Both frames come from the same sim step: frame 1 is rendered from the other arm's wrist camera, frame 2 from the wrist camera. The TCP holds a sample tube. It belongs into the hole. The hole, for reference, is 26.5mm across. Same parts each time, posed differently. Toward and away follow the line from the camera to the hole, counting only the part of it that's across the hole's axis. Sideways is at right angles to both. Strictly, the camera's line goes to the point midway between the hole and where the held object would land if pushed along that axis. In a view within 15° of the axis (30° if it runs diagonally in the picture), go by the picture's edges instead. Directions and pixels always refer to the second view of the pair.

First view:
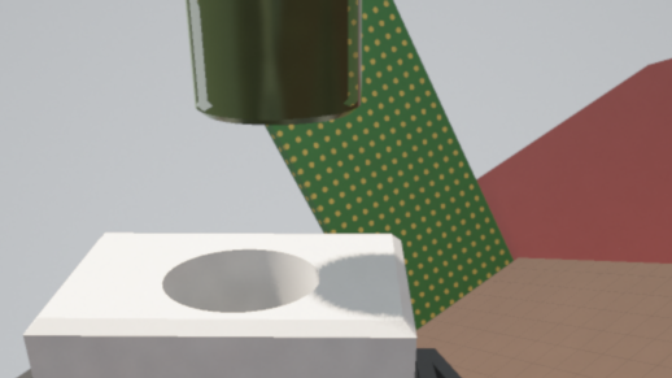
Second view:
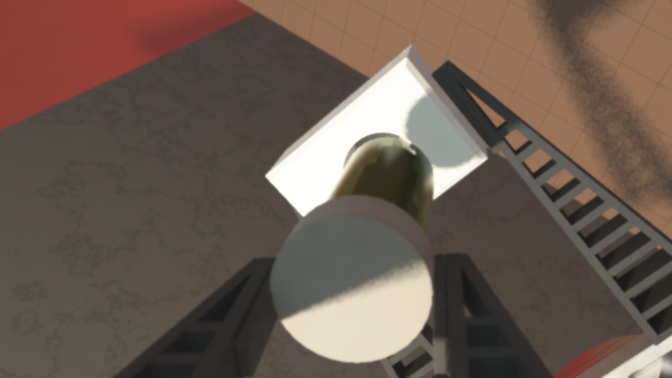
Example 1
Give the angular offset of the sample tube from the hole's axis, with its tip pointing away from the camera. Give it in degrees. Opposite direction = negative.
0
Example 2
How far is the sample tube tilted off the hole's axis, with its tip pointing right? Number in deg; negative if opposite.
1
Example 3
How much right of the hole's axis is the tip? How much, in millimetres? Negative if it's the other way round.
2.3
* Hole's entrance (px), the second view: (384, 173)

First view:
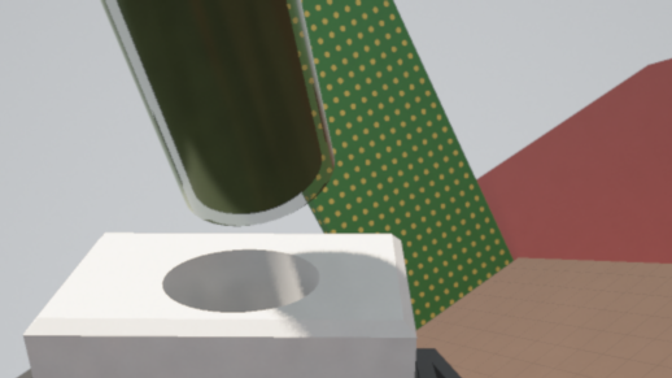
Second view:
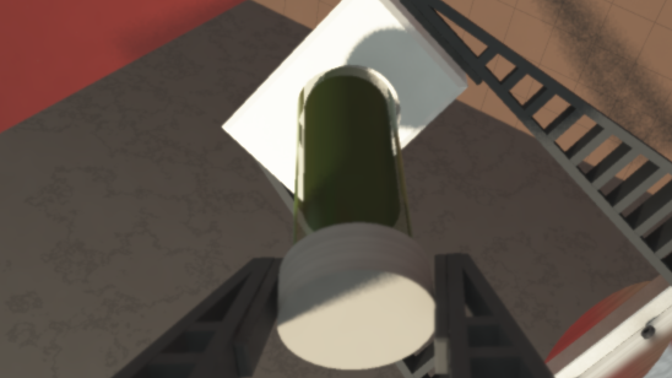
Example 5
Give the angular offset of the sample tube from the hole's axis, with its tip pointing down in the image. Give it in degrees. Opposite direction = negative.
-22
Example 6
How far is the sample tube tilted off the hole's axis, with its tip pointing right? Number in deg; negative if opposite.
-7
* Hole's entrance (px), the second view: (353, 112)

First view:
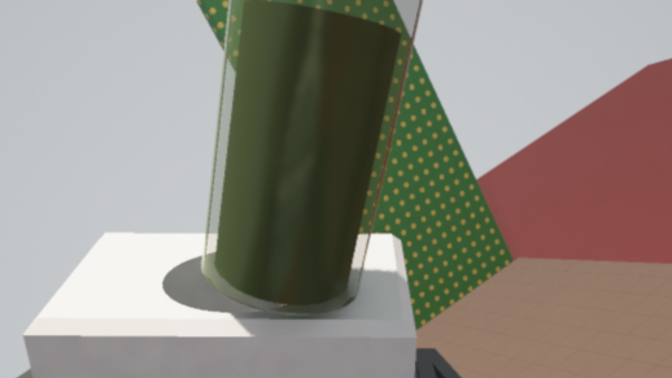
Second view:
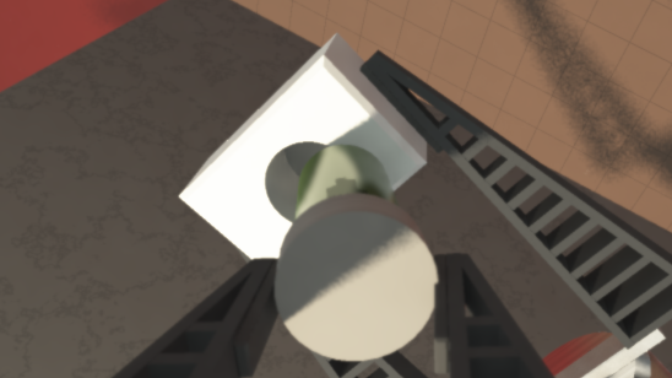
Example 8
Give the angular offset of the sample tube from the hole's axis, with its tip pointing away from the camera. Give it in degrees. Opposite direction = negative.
9
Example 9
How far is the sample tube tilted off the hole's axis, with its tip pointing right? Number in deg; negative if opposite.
-5
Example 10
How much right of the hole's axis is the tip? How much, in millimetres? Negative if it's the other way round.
8.8
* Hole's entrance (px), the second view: (311, 186)
